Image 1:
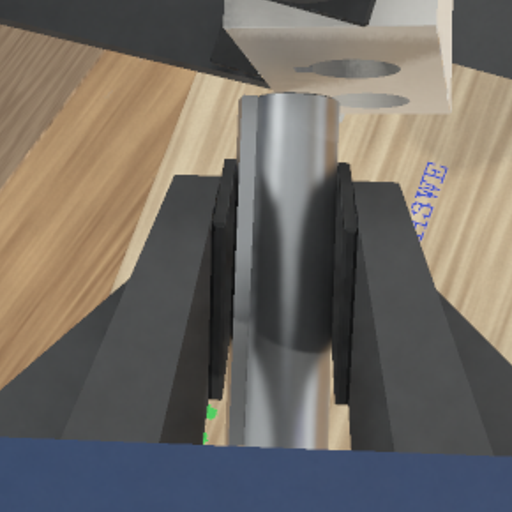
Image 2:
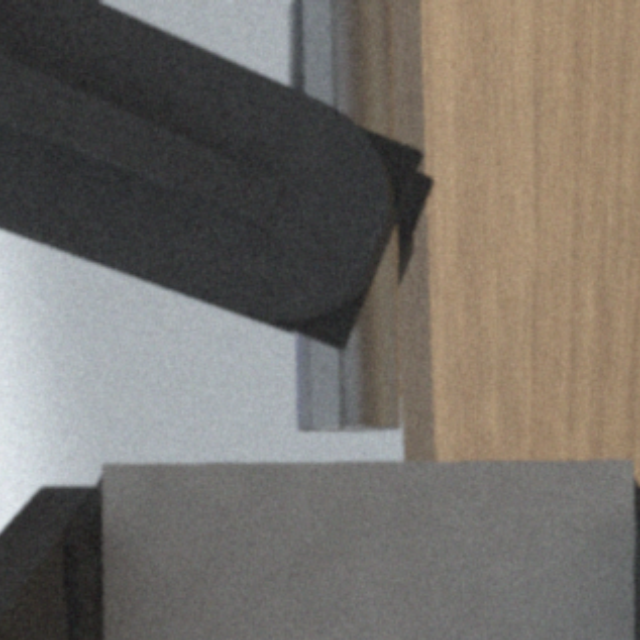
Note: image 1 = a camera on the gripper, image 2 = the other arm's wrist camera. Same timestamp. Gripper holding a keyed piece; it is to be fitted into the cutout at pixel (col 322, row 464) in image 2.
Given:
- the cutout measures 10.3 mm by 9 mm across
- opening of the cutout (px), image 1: (354, 69)
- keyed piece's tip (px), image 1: (296, 100)
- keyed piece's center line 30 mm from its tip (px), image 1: (285, 405)
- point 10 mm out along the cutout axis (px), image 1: (352, 171)
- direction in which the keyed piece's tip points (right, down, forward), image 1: [0.04, -0.99, 0.09]
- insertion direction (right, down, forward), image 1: [0.02, -1.00, 0.08]
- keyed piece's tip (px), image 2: (348, 430)
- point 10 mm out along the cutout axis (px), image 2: (320, 346)
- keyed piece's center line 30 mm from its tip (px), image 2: (340, 58)
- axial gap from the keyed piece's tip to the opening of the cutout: 3 mm
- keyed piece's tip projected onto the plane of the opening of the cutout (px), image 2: (349, 462)
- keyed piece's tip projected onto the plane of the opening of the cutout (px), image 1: (297, 74)
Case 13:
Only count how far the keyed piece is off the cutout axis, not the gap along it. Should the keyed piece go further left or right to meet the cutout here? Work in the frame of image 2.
left
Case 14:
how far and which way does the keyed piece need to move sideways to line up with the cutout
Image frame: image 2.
2 mm left
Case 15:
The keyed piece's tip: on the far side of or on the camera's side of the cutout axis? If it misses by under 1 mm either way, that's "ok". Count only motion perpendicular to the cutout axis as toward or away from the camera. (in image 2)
camera's side
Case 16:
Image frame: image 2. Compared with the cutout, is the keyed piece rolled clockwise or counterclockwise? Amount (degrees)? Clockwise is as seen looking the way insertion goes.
clockwise, 20°
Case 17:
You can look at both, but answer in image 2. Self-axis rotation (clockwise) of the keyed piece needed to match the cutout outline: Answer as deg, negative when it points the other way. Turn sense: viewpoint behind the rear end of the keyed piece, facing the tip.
-20
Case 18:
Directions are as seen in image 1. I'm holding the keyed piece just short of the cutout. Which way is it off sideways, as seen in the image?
Left.
